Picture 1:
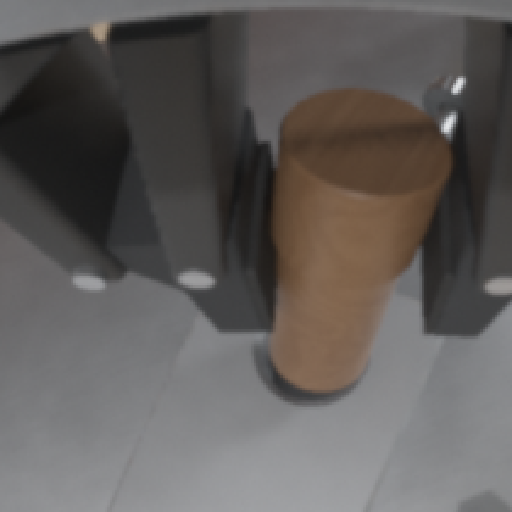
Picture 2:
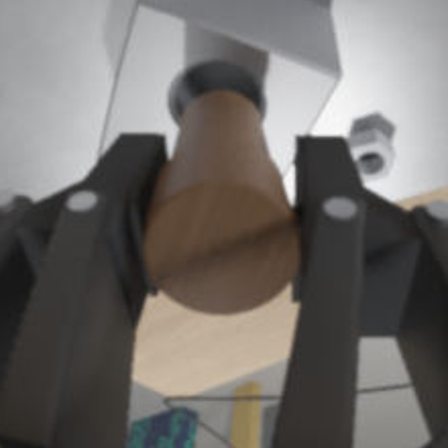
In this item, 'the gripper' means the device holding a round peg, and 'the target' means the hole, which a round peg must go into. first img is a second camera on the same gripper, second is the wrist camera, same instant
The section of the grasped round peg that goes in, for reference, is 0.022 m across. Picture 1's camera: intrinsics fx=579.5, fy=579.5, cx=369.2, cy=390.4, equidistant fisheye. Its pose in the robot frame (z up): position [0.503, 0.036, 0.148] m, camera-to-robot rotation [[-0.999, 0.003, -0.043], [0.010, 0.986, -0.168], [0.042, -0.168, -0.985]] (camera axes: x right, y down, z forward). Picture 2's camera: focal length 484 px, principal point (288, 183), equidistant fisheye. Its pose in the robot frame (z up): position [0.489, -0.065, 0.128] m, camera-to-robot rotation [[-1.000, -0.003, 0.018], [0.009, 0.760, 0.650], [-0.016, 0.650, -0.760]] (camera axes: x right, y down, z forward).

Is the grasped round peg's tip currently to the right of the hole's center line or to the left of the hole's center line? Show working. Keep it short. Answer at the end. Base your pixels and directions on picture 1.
Tip at (319, 346), hole at (311, 348)
Gap along the axis ≈ 9.8 mm
Pushed straight in, it lands at (321, 356)
Its miss has a component of 10.0 px right
Scale that way ≈ 4.23 px/mm
Offset = 10.0 / 4.23 = 2.4 mm
So: Right
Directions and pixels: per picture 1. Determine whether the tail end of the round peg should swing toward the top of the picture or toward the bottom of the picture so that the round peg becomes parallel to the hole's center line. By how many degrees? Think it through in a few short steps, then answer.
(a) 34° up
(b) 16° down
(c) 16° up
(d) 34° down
Tip at (319, 346)
50 mm back along its center line: (357, 181)
If it were straight, that would be at (304, 257)
The difference has a component of 83.8 px toward the top of the picture
At about 6.2 px/mm, that's 83.8 / 6.2 = 13.5 mm
Its tail end leans asin(13.5 / 50) = 16° that way, so its tip points toward the bottom of the picture
So: b
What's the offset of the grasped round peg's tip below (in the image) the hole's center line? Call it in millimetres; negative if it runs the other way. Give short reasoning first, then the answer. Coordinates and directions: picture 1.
Tip at (319, 346), hole at (311, 348)
Gap along the axis ≈ 9.8 mm
Pushed straight in, it lands at (321, 356)
Its miss has a component of 8.2 px toward the bottom of the picture
Scale that way ≈ 4.12 px/mm
Offset = 8.2 / 4.12 = 2.0 mm
So: +2.0
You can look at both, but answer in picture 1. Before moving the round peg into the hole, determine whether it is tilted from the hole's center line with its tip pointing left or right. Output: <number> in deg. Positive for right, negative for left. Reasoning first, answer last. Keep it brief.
Tip at (319, 346)
50 mm back along its center line: (357, 181)
If it were straight, that would be at (304, 257)
The difference has a component of 50.5 px right
At about 7.05 px/mm, that's 50.5 / 7.05 = 7.2 mm
Its tail end leans asin(7.2 / 50) = 8° that way, so its tip points left
So: -8
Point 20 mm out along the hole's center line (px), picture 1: (306, 324)
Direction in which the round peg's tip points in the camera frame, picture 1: [-0.18, 0.43, 0.89]
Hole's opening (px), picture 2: (216, 105)
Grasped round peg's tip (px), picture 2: (221, 131)
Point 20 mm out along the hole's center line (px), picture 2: (205, 148)
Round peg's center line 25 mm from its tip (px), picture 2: (221, 168)
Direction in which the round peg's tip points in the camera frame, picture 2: [-0.13, -0.41, 0.90]
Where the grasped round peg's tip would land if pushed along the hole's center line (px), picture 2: (225, 111)
